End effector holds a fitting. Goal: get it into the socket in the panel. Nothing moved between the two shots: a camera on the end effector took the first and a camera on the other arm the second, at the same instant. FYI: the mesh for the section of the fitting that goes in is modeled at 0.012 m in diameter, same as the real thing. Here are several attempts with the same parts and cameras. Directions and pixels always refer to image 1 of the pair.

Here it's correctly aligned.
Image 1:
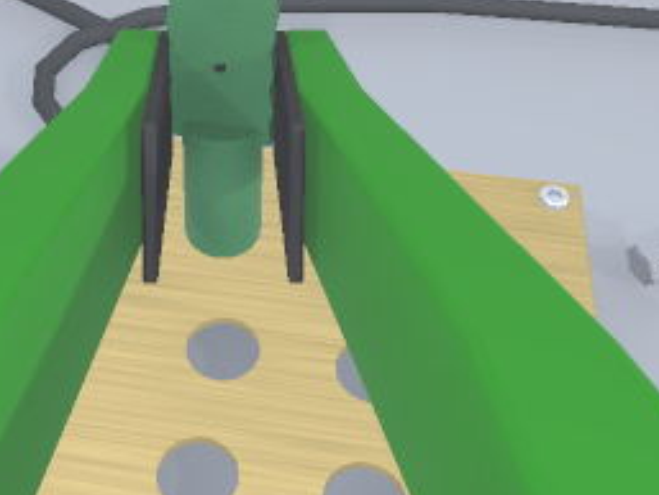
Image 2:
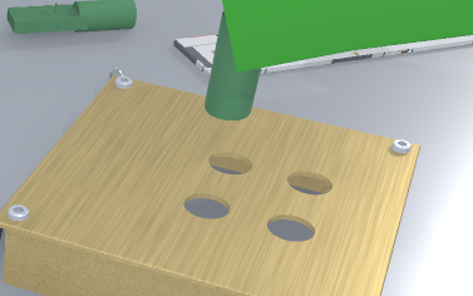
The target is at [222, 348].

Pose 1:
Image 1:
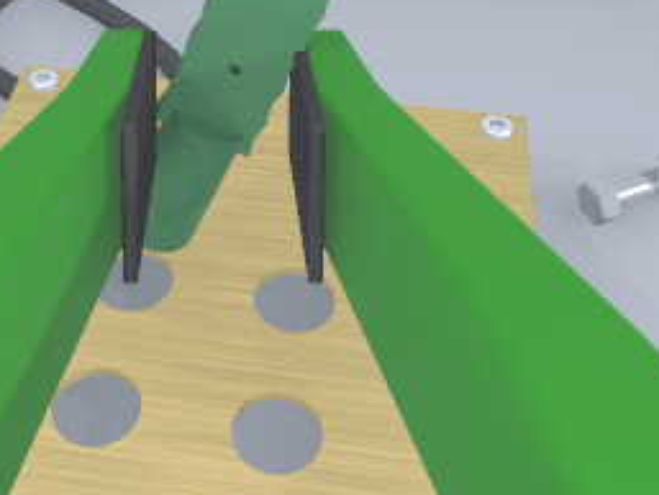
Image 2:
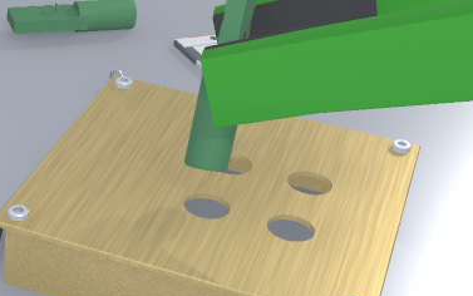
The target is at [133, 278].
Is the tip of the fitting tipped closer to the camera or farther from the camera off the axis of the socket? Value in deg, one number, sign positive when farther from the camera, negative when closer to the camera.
+2.8
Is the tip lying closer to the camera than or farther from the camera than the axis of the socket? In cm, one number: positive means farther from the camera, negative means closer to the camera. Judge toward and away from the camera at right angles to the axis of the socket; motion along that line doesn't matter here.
+0.22

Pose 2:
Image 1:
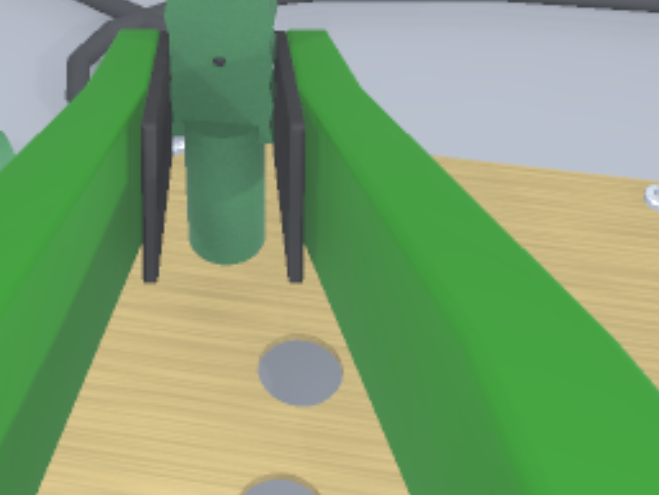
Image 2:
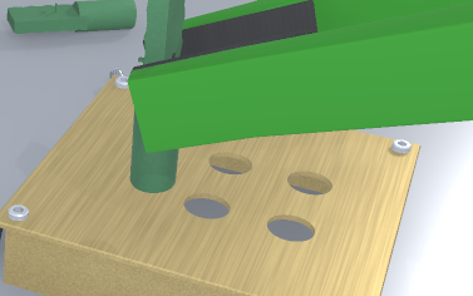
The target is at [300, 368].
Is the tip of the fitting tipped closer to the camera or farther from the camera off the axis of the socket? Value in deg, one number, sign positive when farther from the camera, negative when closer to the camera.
-3.9
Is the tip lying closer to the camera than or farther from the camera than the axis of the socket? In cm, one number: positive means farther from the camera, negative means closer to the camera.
+1.46

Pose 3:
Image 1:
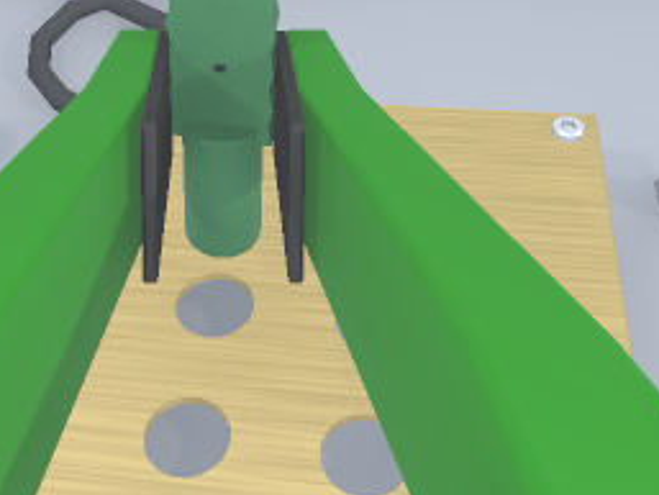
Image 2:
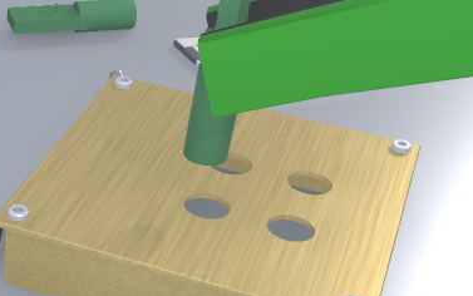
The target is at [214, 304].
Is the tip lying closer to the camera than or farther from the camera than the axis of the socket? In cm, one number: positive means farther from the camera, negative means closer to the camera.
+0.30

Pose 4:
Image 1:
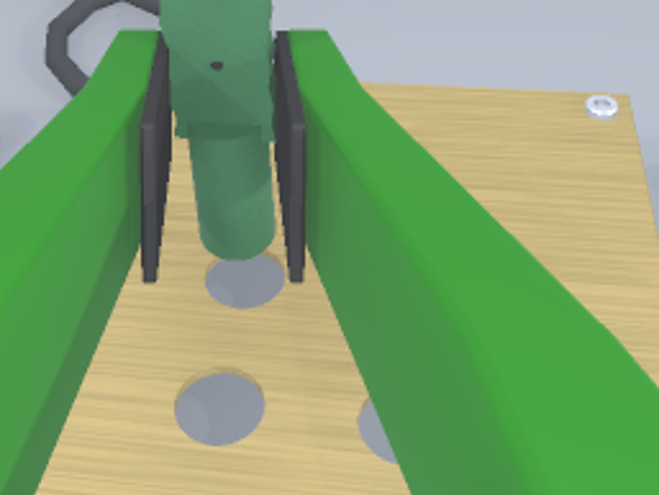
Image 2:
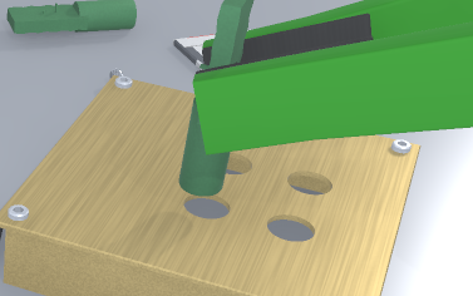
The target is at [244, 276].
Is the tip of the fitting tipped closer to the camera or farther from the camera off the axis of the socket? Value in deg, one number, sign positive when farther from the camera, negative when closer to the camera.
0.0
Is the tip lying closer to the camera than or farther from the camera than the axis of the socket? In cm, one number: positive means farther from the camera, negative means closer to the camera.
+0.29
